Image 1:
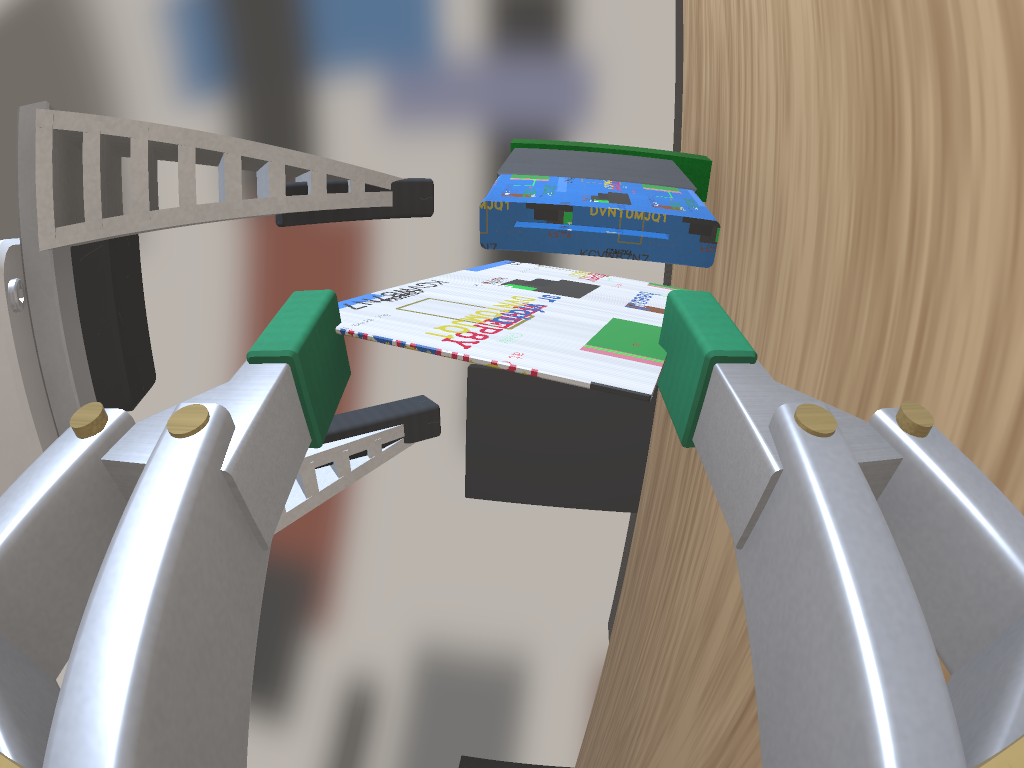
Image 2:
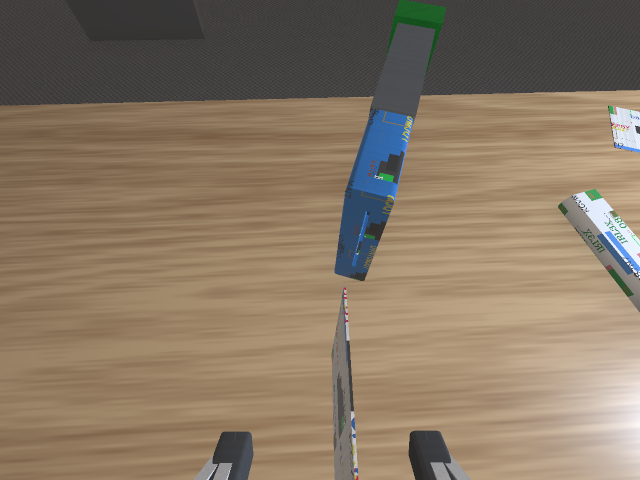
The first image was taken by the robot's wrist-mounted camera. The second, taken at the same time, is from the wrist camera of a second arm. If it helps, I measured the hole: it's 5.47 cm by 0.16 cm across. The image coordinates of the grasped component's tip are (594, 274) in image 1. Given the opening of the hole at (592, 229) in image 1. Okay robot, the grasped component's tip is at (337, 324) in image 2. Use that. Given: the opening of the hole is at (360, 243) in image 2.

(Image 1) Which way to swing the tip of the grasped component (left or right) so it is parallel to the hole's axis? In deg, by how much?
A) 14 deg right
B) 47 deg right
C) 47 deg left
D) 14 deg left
D
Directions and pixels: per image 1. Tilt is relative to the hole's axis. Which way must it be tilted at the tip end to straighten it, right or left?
left
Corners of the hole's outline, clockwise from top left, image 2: (366, 212), (370, 213), (355, 266), (352, 265)
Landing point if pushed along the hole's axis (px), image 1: (591, 229)
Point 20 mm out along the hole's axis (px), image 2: (349, 281)
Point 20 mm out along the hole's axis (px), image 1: (593, 249)
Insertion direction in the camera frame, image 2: [0.29, -0.85, 0.45]
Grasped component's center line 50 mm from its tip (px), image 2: (343, 471)
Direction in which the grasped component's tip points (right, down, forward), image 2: [0.00, -0.73, 0.69]
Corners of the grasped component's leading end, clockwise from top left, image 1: (510, 260), (684, 289), (684, 292), (510, 263)
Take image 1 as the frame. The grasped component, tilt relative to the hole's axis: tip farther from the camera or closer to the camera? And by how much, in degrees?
Farther, 18 deg
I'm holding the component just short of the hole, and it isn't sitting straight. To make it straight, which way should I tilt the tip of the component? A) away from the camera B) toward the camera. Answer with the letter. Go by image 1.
B
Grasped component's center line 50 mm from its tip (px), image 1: (533, 303)
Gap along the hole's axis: 39.8 mm
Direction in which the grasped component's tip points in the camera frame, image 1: [0.38, -0.31, 0.87]
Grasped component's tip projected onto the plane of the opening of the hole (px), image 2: (359, 243)
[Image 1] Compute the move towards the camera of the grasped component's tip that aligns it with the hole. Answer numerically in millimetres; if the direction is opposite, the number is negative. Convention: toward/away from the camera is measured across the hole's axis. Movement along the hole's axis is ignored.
0.1
